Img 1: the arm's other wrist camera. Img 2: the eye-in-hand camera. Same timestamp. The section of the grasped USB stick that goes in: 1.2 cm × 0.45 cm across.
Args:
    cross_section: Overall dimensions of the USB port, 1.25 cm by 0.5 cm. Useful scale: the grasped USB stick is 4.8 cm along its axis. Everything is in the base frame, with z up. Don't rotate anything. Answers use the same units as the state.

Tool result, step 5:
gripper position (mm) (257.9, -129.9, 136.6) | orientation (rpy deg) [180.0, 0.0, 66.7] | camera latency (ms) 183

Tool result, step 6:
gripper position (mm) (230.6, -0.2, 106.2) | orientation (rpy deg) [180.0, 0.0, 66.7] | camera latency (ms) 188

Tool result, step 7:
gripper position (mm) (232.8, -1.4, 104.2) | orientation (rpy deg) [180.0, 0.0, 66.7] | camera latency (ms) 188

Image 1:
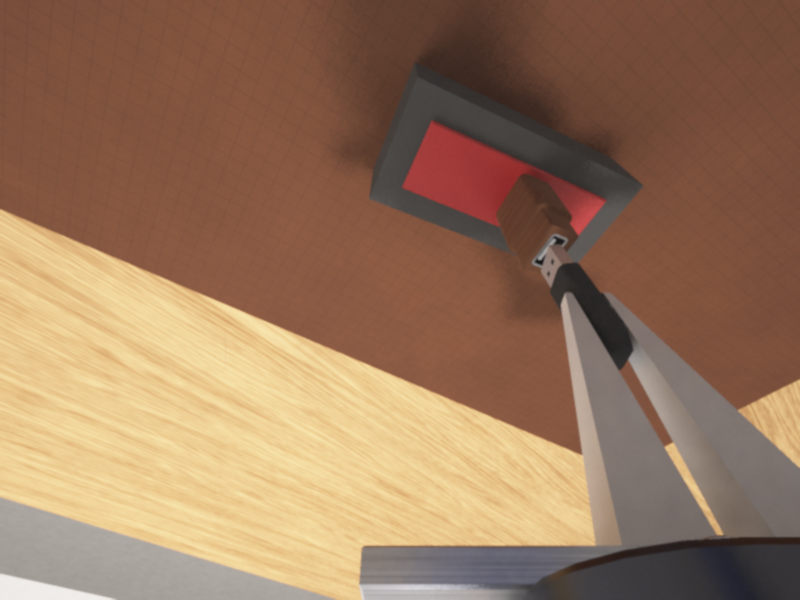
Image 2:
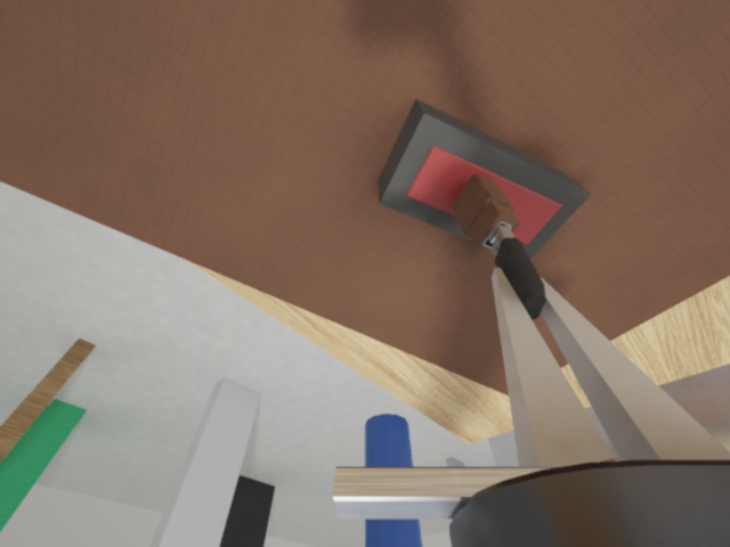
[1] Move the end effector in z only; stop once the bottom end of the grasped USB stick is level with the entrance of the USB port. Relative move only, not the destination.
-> (0.0, 0.0, -3.0)
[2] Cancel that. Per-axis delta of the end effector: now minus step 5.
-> (-25.1, 128.5, -32.4)
